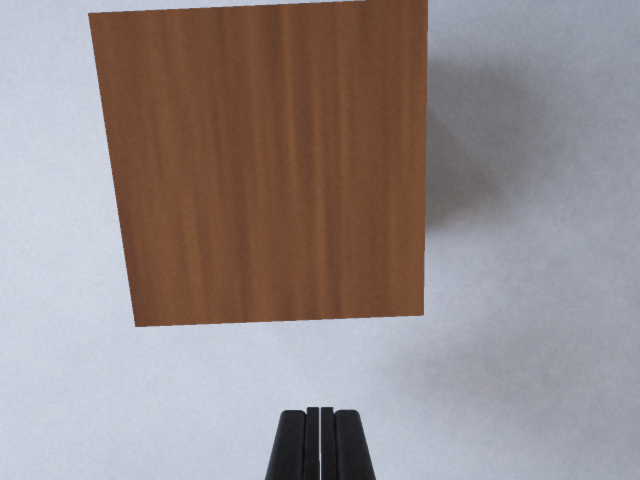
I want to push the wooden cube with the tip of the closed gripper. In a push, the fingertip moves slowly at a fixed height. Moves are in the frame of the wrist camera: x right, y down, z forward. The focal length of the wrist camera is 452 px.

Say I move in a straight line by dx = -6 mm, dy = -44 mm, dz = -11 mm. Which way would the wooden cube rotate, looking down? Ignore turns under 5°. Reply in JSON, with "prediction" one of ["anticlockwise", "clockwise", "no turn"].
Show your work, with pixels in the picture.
The push goes from [320, 446] to [287, 218].
In the picture, it goes mostly up.
The center of mass is at [281, 164]. Projected to the push's height, it's at [278, 167].
The push's line passes through the center of mass.
Pushing up, through the center of mass, slides it with almost no turn.
Answer: {"prediction": "no turn"}
